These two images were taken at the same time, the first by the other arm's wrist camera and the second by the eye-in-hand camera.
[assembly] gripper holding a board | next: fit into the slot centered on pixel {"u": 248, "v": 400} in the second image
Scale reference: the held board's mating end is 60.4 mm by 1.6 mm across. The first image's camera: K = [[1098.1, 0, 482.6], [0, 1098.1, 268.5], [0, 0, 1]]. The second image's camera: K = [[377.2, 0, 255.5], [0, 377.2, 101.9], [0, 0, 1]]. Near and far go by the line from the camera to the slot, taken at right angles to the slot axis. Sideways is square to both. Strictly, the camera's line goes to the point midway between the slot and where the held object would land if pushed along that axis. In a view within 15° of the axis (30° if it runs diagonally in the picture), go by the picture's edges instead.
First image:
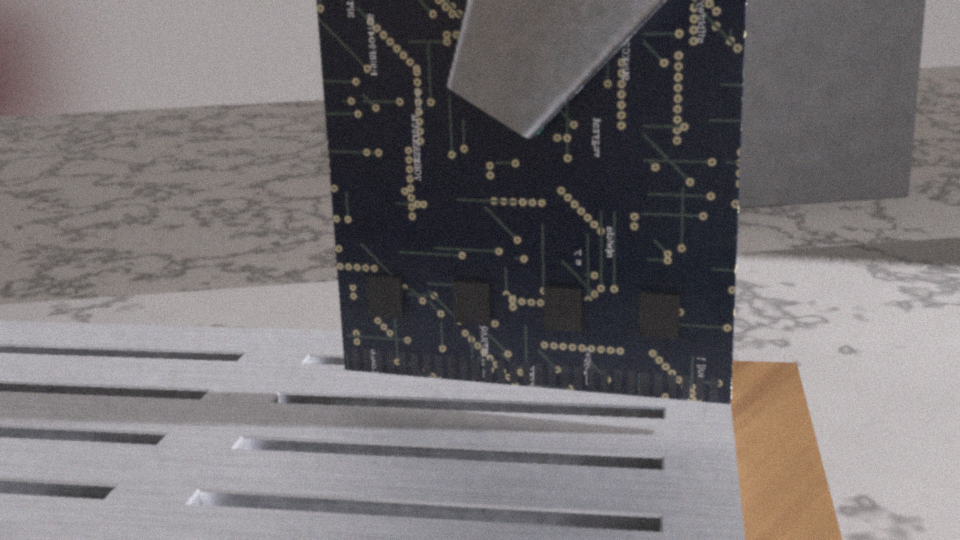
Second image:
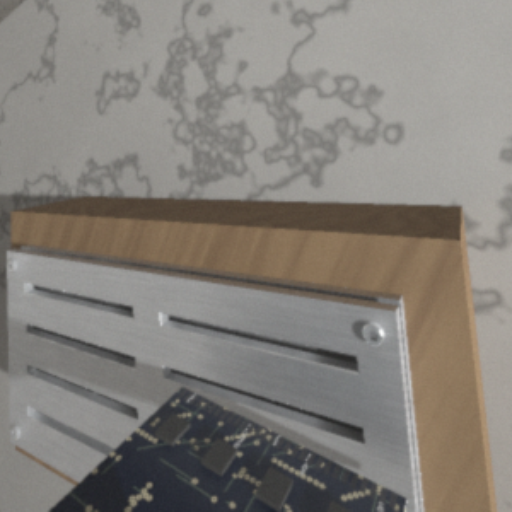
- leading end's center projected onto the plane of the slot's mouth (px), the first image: (529, 414)
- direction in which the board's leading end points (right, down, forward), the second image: [0.49, 0.04, 0.87]
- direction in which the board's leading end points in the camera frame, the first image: [0.03, 0.95, 0.30]
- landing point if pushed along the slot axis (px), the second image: (285, 422)
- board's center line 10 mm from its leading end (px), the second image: (257, 468)
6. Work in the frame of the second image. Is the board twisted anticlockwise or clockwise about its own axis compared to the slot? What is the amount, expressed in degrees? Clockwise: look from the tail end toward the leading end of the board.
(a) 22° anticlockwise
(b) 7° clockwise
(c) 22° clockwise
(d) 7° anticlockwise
b
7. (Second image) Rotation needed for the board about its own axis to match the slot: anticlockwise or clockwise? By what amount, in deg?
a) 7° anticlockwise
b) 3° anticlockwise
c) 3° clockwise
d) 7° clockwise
a
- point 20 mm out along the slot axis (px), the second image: (204, 457)
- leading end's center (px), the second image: (277, 436)
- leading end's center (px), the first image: (529, 384)
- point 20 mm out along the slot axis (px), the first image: (458, 285)
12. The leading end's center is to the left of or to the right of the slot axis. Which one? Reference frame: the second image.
right
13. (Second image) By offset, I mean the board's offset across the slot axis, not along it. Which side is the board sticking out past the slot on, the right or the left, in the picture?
right
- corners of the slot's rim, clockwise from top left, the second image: (163, 366), (362, 428), (364, 445), (163, 378)
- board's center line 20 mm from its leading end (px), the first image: (526, 259)
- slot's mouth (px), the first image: (463, 404)
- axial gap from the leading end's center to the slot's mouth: 5 mm
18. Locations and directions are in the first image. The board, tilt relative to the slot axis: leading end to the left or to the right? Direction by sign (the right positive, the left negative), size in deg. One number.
0
